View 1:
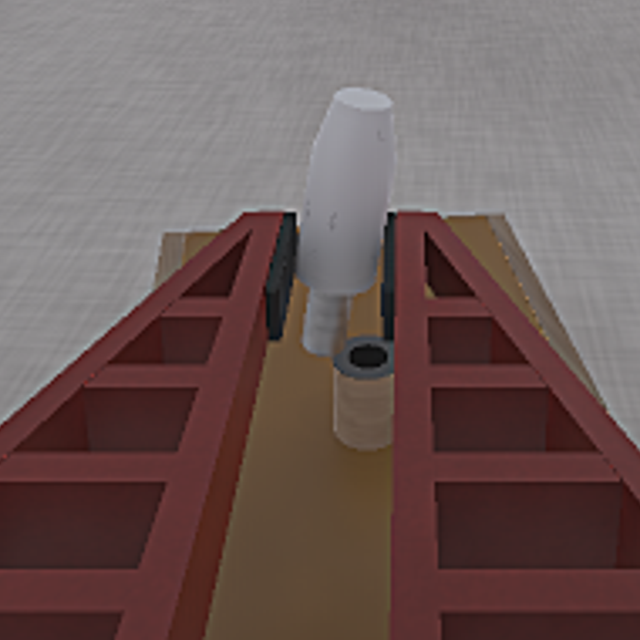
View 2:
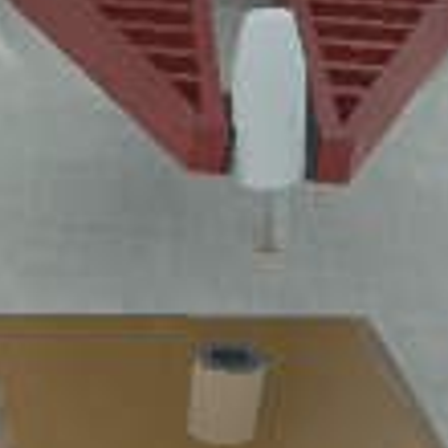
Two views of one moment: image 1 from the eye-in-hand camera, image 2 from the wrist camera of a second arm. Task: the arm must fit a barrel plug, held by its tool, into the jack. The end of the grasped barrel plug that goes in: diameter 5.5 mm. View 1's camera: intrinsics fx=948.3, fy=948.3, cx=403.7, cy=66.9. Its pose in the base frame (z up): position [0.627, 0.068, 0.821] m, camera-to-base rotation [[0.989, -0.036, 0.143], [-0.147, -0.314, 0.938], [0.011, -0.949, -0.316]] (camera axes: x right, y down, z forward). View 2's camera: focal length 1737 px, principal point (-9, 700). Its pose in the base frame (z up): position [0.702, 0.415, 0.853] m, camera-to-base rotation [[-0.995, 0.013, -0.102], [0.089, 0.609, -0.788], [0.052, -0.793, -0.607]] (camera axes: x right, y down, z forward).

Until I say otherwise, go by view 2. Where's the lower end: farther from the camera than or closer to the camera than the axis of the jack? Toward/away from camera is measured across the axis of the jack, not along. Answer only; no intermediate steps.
farther
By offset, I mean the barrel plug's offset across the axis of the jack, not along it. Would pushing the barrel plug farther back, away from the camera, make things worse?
Yes
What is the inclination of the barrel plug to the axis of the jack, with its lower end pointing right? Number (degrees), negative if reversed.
9
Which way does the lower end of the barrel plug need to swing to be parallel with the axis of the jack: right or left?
left
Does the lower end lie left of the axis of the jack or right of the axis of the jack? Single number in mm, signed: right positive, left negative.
3
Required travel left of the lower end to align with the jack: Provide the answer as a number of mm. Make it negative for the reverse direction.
3
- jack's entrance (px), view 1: (368, 356)
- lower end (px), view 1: (322, 347)
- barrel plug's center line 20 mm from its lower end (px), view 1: (345, 206)
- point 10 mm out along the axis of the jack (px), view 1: (368, 295)
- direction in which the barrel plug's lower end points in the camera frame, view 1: [-0.17, 0.93, 0.32]
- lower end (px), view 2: (270, 247)
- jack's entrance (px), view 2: (230, 356)
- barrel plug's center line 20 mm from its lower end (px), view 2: (269, 114)
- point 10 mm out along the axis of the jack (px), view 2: (240, 293)
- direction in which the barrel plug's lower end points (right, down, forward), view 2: [0.10, 0.80, 0.59]
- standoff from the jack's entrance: 11 mm
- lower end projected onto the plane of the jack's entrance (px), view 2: (259, 317)
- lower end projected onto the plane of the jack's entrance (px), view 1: (323, 423)
